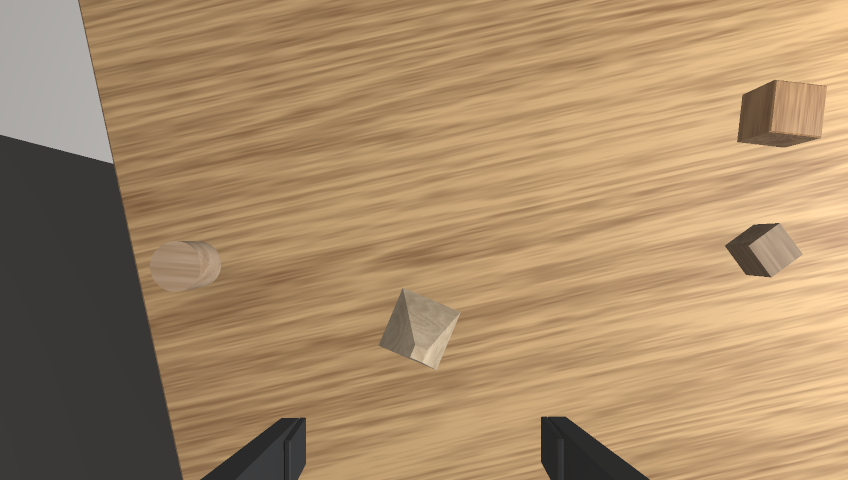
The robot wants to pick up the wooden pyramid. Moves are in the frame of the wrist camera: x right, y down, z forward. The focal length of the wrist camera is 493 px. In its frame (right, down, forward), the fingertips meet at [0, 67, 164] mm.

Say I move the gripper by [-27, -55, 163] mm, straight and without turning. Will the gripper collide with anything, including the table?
No.

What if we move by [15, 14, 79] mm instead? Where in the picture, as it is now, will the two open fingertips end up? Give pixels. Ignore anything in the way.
[374, 404] and [532, 403]

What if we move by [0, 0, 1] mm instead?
[307, 439] and [540, 438]

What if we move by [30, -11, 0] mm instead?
[396, 407] and [630, 406]

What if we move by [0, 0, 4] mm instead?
[309, 436] and [538, 435]

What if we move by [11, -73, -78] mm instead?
[264, 204] and [708, 202]

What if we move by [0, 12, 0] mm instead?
[306, 477] and [540, 476]

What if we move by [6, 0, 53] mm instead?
[349, 391] and [526, 391]
